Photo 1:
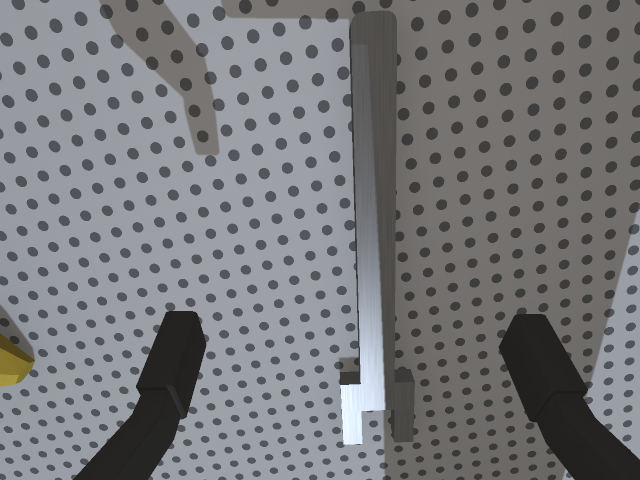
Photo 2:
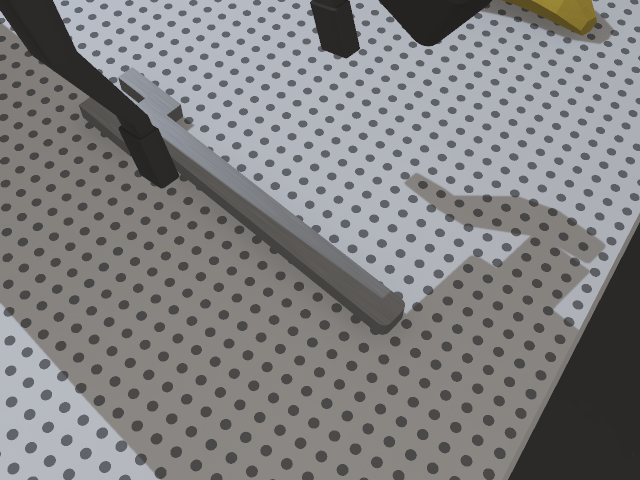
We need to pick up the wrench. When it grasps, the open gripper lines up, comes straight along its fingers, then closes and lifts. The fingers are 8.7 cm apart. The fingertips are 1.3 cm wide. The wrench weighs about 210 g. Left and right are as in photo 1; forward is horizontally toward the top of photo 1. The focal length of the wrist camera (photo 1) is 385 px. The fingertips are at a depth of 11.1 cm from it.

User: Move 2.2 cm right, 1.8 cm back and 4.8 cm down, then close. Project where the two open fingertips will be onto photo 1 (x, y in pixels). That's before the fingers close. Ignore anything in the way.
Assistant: [292, 303] and [499, 305]

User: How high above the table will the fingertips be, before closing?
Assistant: 0.6 cm

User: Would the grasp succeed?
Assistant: Yes.

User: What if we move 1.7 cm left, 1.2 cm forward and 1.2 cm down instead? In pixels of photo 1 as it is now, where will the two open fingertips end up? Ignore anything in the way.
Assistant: [155, 274] and [439, 276]

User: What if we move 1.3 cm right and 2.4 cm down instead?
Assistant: [259, 290] and [509, 292]

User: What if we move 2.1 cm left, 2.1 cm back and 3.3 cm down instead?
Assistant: [177, 328] and [402, 329]

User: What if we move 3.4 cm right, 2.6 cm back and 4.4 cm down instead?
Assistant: [320, 325] and [528, 327]
